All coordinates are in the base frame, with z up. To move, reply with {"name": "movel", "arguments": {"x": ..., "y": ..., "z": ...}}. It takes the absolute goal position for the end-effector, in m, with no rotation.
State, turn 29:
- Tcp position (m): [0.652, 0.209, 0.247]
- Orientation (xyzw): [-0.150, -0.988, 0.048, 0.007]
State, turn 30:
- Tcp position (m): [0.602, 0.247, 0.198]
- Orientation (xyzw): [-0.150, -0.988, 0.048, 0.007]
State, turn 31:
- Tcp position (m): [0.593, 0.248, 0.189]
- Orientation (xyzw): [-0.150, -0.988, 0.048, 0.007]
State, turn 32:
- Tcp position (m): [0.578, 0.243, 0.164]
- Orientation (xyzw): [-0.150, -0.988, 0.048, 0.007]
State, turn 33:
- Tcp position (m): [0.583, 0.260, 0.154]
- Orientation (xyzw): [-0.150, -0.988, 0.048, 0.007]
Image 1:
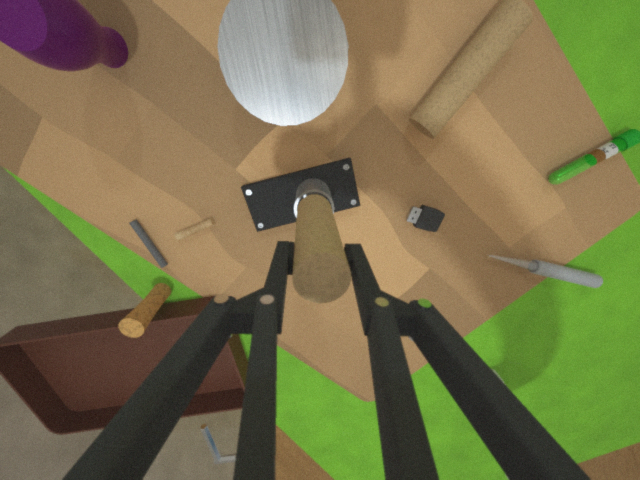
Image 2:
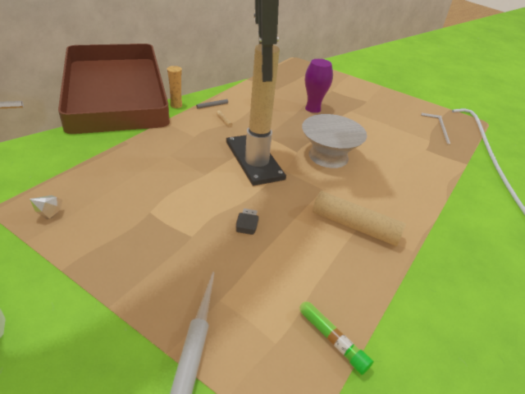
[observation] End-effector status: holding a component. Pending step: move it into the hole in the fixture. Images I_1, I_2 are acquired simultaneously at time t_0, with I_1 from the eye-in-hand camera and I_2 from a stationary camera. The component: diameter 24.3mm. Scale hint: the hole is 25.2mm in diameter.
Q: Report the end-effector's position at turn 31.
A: [0.593, 0.248, 0.189]

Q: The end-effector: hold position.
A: {"name": "movel", "arguments": {"x": 0.583, "y": 0.260, "z": 0.154}}
